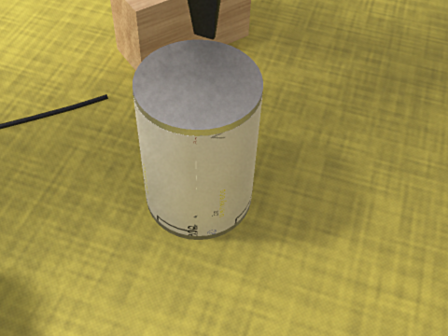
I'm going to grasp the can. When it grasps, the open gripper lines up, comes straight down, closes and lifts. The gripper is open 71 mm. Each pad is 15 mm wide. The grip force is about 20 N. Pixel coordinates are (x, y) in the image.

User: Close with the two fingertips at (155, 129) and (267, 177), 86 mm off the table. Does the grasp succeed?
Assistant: No
